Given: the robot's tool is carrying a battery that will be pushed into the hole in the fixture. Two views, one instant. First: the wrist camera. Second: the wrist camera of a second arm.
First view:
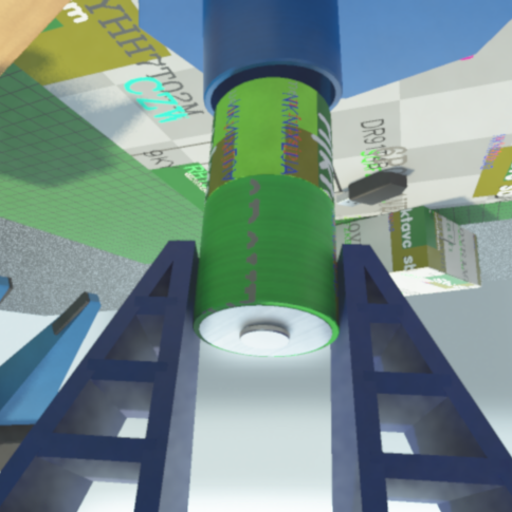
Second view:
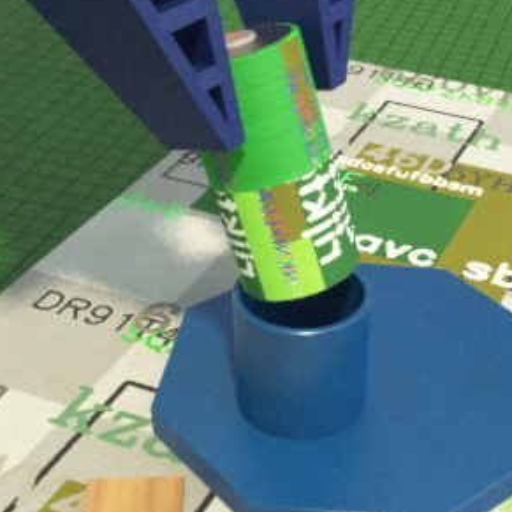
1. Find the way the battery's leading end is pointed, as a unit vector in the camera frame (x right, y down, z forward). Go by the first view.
[0.07, -0.89, 0.45]

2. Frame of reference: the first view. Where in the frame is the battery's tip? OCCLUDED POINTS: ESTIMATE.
[271, 124]

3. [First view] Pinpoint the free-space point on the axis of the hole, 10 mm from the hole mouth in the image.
[273, 143]

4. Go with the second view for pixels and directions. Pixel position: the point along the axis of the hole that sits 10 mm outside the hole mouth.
[302, 252]

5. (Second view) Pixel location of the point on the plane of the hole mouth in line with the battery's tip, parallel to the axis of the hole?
[302, 292]

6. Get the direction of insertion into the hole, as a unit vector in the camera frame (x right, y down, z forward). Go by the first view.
[-0.01, -0.99, 0.16]

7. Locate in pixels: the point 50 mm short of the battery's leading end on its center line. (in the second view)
[233, 43]

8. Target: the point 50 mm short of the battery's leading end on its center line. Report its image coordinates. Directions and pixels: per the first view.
[264, 333]

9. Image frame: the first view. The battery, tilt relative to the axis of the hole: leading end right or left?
right

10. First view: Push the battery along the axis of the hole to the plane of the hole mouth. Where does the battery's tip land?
[270, 101]

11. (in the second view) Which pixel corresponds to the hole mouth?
[302, 291]

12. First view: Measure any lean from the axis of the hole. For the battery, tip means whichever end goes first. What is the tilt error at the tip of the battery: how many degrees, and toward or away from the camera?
17.8° away from the camera

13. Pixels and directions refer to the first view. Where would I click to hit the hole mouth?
[272, 101]

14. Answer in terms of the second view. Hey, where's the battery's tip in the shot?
[302, 272]

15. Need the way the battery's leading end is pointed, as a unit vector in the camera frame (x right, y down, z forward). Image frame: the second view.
[0.23, 0.84, 0.49]
